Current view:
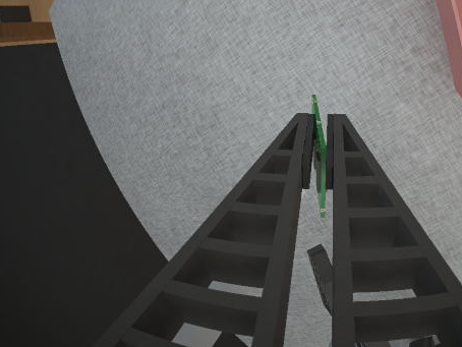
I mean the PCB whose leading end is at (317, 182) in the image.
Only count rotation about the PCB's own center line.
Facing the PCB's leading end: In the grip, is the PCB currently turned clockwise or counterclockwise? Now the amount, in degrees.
Clockwise, 7°
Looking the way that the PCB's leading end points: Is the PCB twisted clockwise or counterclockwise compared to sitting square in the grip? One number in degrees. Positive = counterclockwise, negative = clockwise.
7
